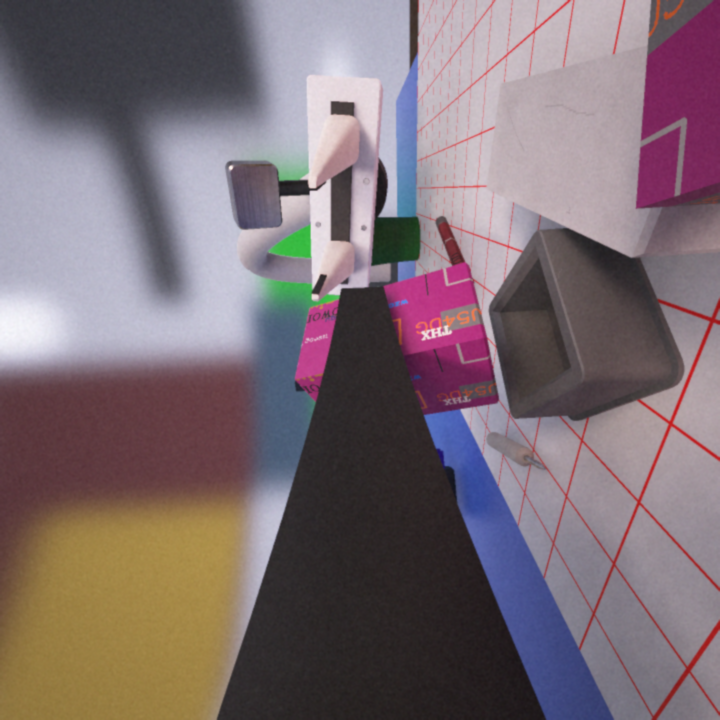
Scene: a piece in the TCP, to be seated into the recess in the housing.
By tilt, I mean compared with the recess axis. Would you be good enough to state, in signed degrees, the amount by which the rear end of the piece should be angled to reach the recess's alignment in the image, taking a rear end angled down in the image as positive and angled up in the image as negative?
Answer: -10°

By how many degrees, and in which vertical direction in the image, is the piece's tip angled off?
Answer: 10° up

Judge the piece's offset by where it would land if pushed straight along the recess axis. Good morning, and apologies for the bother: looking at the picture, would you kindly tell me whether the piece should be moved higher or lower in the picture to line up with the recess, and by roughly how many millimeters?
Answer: Lower, by 1.3 mm

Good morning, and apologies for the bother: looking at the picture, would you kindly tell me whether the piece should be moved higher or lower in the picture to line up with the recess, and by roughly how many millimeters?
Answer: Lower, by 1.3 mm

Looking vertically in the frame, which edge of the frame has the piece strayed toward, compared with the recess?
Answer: The top edge

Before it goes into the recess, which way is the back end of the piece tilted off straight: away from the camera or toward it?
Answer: The back end is tilted 18° away from the camera.
